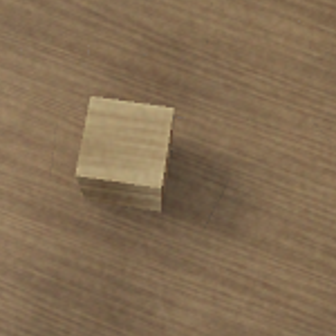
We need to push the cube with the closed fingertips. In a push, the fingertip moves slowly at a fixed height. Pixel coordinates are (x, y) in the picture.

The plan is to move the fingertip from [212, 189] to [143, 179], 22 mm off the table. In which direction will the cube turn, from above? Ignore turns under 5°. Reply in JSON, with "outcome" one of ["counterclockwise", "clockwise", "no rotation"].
{"outcome": "clockwise"}
